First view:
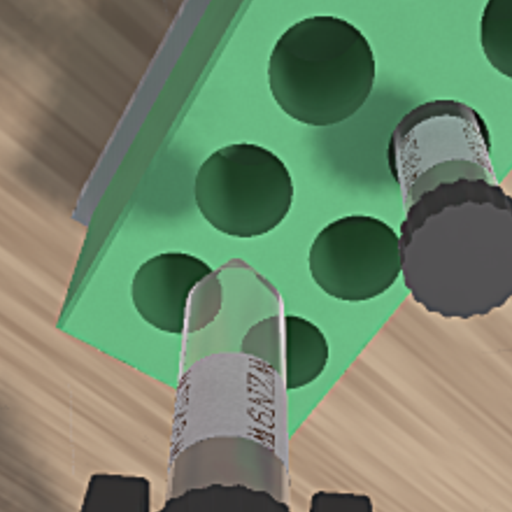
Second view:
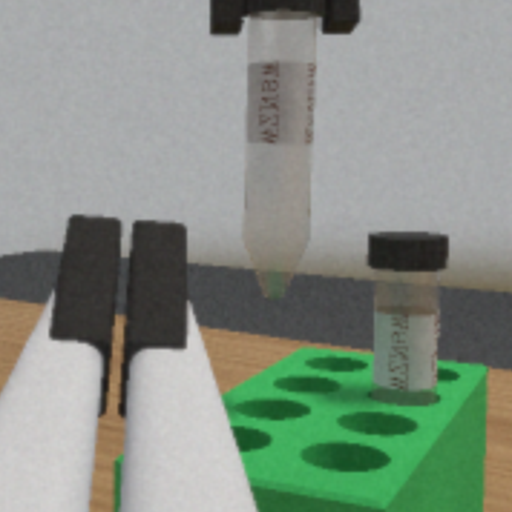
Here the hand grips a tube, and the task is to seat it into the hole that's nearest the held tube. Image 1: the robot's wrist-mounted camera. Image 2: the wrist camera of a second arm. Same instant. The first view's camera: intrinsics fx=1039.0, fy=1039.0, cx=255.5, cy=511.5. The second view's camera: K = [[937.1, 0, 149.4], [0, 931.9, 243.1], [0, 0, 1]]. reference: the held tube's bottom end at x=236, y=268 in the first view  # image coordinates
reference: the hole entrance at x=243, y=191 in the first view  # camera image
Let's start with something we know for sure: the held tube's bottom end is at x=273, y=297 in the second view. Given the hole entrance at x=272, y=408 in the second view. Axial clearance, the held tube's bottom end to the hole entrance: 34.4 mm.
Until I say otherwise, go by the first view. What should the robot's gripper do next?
It's lined up and straight, so slide it straight in.
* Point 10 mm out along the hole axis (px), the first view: x=241, y=211
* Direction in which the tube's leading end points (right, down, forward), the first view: [0.01, -0.67, 0.74]
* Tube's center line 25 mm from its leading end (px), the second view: x=276, y=214
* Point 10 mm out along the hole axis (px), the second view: x=272, y=376
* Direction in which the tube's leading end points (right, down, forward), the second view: [-0.02, 0.99, 0.12]
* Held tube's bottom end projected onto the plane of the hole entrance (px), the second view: x=272, y=409
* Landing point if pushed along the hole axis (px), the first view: x=243, y=196
